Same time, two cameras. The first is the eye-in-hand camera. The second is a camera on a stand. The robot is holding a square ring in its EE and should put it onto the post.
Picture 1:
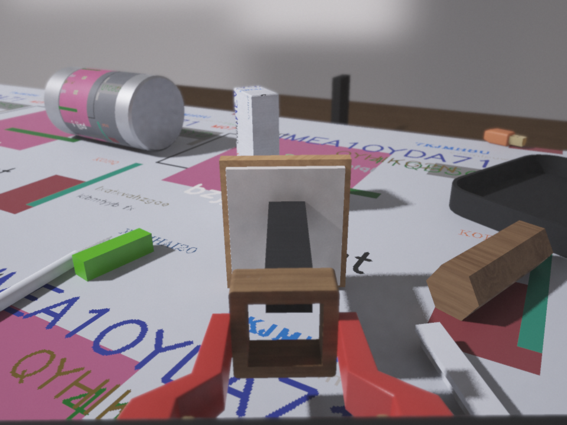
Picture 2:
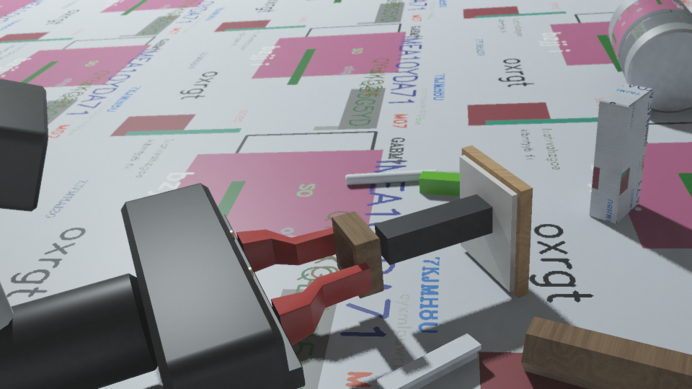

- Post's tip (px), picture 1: (289, 293)
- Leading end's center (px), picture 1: (283, 310)
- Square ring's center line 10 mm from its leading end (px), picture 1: (284, 331)
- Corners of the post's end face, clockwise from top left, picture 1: (264, 272), (313, 272), (312, 312), (265, 313)
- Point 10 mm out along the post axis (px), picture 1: (289, 311)
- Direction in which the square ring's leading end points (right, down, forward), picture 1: [-0.01, -0.41, 0.91]
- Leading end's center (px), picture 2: (369, 250)
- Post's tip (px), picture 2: (381, 244)
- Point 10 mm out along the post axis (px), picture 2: (363, 250)
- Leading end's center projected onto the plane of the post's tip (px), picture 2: (380, 246)
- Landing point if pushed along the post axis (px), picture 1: (283, 299)
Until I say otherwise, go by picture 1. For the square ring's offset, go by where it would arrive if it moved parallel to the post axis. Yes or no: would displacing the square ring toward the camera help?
Yes
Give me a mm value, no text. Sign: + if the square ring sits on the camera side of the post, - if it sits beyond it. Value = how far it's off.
-2.3
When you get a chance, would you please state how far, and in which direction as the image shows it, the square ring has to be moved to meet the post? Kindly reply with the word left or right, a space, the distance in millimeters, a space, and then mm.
right 1.7 mm
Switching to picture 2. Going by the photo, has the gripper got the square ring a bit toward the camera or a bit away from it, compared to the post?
A bit away from the camera, 2.7 mm.
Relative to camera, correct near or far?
Near
